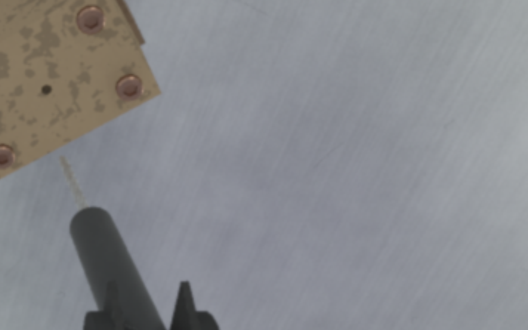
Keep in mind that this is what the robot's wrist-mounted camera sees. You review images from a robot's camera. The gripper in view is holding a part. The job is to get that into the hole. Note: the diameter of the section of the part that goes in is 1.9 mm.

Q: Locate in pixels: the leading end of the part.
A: (61, 155)
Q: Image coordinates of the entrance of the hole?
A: (46, 89)
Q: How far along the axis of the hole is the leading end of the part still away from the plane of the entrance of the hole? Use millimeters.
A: 29 mm
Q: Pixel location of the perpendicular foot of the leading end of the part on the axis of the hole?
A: (61, 155)
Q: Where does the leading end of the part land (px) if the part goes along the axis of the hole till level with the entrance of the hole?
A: (46, 90)
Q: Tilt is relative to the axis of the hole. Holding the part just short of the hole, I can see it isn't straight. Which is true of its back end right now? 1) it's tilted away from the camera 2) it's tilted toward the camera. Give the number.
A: 2
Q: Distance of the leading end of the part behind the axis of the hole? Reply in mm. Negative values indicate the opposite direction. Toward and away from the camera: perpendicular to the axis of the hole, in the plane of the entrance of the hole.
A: 0
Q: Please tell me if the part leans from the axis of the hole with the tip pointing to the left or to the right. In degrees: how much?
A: 4° left
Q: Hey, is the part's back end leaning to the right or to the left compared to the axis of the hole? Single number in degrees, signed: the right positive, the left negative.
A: +4
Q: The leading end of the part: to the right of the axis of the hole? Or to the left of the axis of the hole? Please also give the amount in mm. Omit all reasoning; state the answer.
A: 0 mm
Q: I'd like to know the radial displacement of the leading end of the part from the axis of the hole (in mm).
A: 0
